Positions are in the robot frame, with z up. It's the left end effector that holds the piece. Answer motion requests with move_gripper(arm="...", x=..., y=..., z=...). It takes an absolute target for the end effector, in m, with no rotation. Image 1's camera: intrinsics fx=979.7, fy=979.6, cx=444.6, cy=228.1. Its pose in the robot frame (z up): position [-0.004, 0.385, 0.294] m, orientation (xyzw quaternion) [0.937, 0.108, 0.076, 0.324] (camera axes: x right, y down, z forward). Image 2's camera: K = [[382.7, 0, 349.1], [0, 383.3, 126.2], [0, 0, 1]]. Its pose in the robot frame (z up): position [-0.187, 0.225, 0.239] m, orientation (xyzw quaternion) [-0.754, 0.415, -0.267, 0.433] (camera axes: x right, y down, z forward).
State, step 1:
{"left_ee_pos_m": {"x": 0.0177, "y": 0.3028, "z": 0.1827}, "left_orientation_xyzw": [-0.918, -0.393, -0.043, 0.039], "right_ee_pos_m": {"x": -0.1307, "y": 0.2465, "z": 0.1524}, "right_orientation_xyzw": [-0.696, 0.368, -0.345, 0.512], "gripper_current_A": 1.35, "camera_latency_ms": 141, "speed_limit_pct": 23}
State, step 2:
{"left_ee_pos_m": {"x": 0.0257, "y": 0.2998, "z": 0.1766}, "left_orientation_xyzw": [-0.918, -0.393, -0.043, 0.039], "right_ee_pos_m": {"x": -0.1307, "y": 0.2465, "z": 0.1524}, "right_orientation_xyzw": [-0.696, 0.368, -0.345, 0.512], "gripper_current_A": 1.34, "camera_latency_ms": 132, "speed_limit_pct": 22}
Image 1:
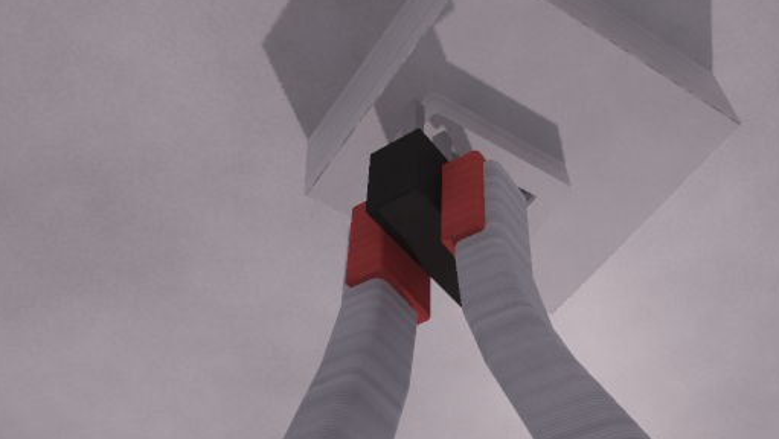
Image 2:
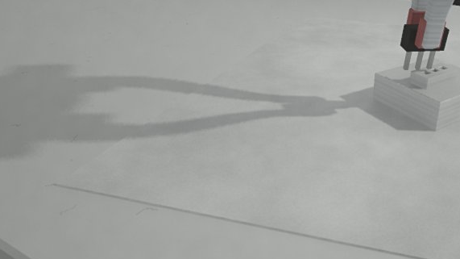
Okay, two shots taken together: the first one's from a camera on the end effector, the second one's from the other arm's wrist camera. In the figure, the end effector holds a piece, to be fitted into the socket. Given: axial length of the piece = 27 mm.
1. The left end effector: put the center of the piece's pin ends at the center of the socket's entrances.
move_gripper(arm="left", x=0.0353, y=0.2916, z=0.1747)
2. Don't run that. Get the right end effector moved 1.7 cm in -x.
move_gripper(arm="right", x=-0.1477, y=0.2465, z=0.1524)
